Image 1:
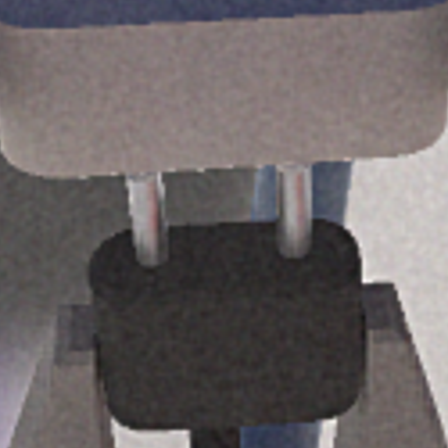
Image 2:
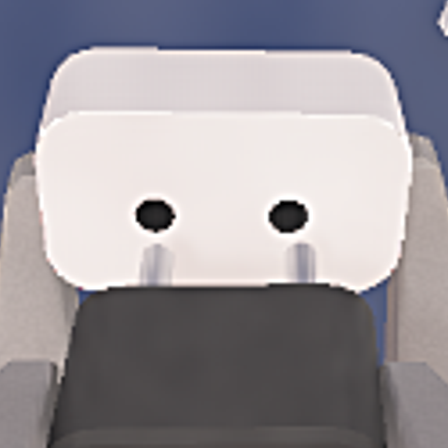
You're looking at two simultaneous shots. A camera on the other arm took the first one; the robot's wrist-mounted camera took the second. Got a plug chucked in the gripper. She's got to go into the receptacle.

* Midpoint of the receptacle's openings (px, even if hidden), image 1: (225, 96)
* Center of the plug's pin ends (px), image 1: (217, 164)
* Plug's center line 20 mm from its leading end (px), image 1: (225, 281)
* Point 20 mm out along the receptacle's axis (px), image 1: (227, 221)
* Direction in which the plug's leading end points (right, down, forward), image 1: [-0.04, -0.87, -0.49]
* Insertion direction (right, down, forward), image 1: [0.00, -0.86, -0.51]
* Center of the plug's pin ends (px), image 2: (229, 254)
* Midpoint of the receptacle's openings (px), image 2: (221, 216)
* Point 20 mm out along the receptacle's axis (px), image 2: (221, 300)
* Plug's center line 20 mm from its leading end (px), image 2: (223, 353)
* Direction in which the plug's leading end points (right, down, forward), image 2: [0.01, -0.68, 0.73]
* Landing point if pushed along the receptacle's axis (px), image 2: (228, 206)
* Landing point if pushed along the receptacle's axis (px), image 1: (216, 88)

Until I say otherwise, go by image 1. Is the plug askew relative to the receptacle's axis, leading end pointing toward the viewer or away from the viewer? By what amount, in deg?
1.5° away

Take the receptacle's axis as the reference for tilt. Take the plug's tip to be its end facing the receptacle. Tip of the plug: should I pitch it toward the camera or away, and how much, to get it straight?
Toward, 1.5°

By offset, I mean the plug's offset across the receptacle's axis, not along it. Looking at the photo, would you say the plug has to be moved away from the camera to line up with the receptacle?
No

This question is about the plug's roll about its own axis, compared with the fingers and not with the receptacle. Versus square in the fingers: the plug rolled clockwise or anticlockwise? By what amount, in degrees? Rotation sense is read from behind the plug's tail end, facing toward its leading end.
3.1° anticlockwise

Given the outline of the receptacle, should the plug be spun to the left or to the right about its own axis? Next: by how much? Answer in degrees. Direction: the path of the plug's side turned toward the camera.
3.1° right

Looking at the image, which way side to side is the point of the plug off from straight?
Left

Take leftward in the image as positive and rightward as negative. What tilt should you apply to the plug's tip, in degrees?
-2.4°

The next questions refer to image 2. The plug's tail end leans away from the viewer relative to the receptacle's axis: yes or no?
Yes

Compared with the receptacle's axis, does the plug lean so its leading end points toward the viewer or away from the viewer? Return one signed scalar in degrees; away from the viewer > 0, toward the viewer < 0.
-1.7
